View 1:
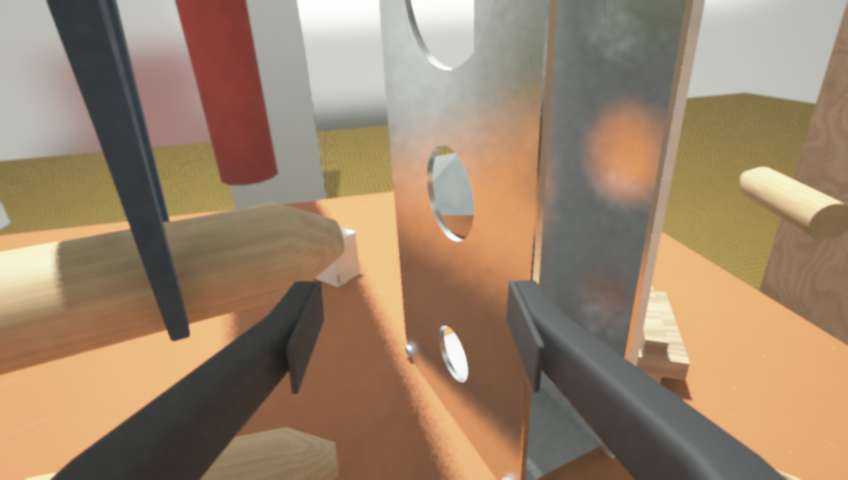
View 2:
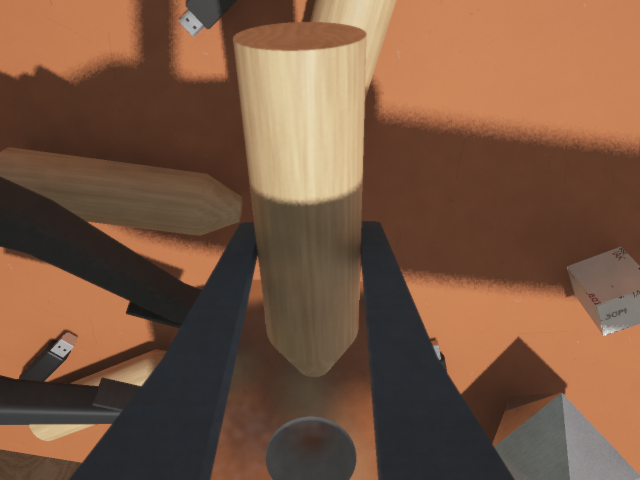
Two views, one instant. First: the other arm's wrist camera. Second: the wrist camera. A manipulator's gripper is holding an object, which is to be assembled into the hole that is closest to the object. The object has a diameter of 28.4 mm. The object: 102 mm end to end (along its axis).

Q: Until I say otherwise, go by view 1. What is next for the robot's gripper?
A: Swing the object's tail end 3 degrees away from the camera, pivoting on its leading end. Shift the object 5.6 mm up in the image and 2.9 mm towards the camera. Then push it straight in.
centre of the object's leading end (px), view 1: (337, 237)
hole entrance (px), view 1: (448, 194)
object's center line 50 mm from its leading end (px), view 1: (159, 277)
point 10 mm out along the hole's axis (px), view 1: (421, 200)
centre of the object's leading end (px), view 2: (314, 363)
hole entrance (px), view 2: (311, 454)
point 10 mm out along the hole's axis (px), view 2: (311, 436)
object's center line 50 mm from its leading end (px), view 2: (308, 236)
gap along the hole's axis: 39.3 mm
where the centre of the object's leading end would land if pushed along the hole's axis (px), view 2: (312, 439)
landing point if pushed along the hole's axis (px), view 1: (448, 211)
